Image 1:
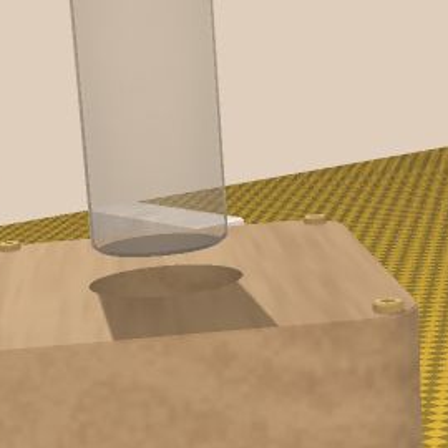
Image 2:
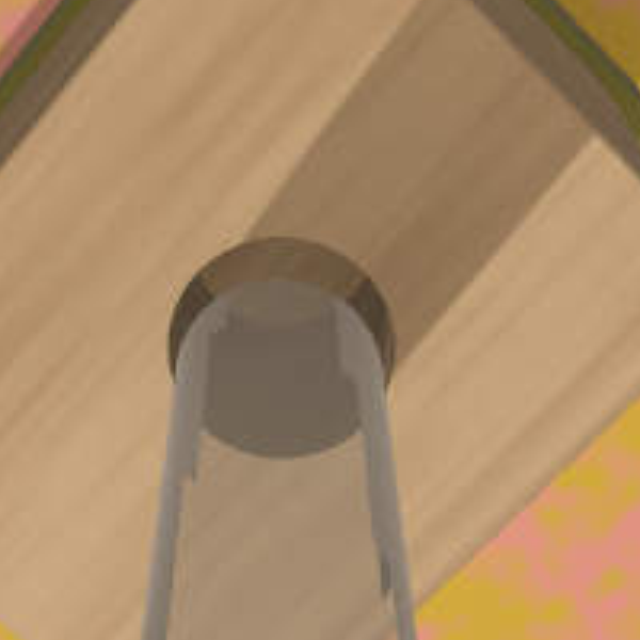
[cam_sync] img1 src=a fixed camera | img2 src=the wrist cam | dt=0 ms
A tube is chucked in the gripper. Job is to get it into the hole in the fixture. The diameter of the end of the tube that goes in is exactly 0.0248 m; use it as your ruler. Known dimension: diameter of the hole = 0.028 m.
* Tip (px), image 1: (159, 244)
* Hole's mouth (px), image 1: (165, 280)
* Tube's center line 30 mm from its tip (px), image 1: (146, 76)
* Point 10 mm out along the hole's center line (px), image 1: (161, 225)
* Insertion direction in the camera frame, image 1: [0.10, 0.96, 0.27]
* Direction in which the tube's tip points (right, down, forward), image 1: [0.10, 0.96, 0.27]
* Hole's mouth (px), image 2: (281, 351)
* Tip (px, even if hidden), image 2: (279, 378)
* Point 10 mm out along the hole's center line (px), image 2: (281, 380)
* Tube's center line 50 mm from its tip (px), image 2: (279, 557)
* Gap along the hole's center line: 6.4 mm
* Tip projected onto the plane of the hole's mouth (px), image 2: (279, 360)
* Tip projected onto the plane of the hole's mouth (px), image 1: (162, 279)
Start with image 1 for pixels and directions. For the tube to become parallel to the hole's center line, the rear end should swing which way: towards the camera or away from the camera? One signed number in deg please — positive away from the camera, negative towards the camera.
0
